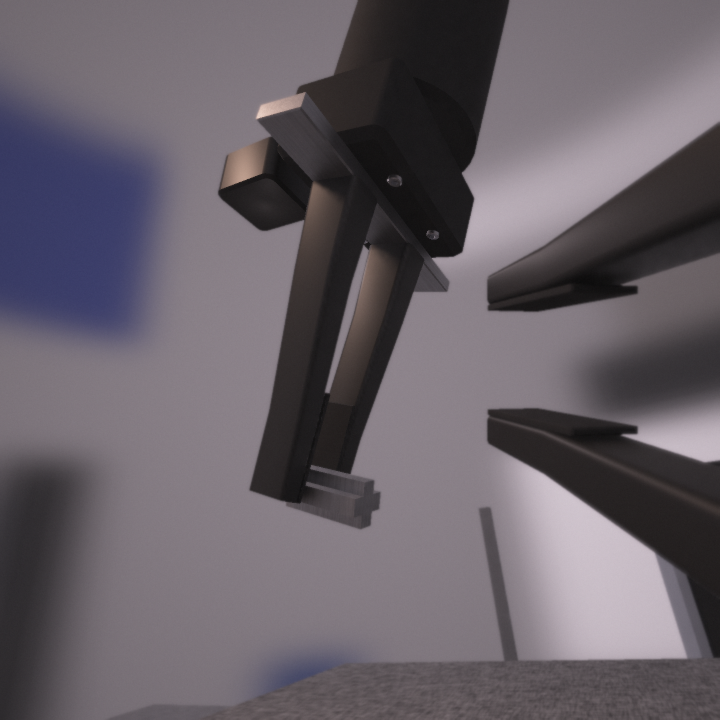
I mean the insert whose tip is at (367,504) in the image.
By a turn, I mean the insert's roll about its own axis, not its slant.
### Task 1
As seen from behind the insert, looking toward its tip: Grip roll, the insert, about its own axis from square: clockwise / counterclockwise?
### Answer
Clockwise
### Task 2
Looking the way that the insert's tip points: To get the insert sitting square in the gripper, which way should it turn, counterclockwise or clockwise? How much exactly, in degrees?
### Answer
Counterclockwise, 15 degrees
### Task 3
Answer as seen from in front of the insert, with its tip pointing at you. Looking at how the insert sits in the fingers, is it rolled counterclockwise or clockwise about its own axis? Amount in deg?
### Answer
Counterclockwise, 15 degrees
